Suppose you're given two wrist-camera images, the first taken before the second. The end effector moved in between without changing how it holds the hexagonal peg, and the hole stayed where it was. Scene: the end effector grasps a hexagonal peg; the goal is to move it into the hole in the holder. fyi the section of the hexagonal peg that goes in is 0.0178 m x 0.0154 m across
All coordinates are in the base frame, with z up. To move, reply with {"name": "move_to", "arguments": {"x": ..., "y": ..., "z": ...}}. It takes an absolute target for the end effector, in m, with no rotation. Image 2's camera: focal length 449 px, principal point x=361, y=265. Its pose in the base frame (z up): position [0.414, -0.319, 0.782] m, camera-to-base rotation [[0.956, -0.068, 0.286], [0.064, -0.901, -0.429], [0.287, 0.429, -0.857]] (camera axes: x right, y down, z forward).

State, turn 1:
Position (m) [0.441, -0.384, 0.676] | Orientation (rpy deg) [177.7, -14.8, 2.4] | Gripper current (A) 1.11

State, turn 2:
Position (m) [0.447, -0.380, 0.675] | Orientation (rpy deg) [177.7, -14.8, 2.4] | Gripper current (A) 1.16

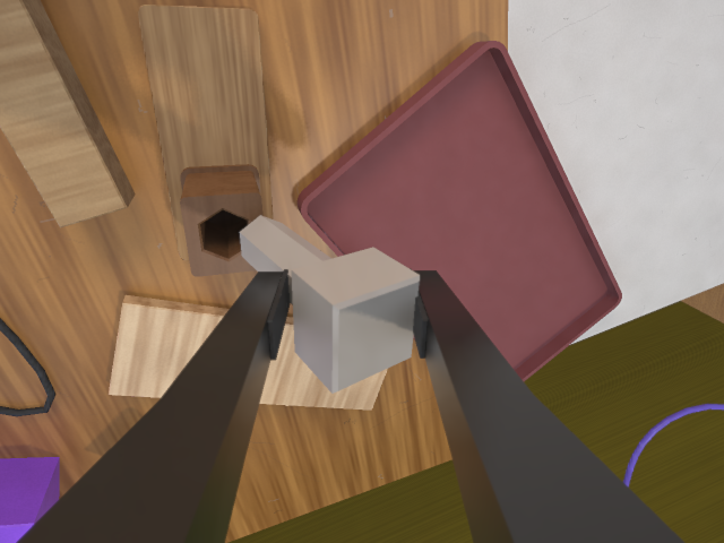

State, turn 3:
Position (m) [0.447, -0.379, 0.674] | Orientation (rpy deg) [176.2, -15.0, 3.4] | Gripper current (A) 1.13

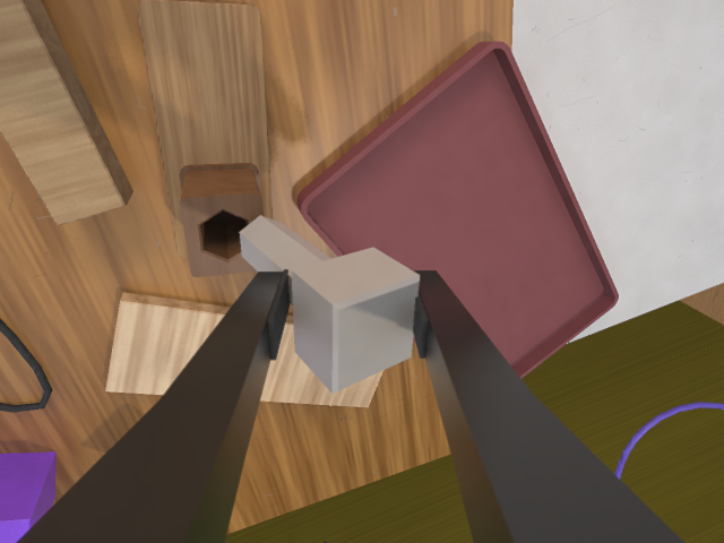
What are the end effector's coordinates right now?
[0.447, -0.379, 0.674]

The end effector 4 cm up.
{"name": "move_to", "arguments": {"x": 0.447, "y": -0.379, "z": 0.714}}

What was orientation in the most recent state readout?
[176.2, -15.0, 3.4]
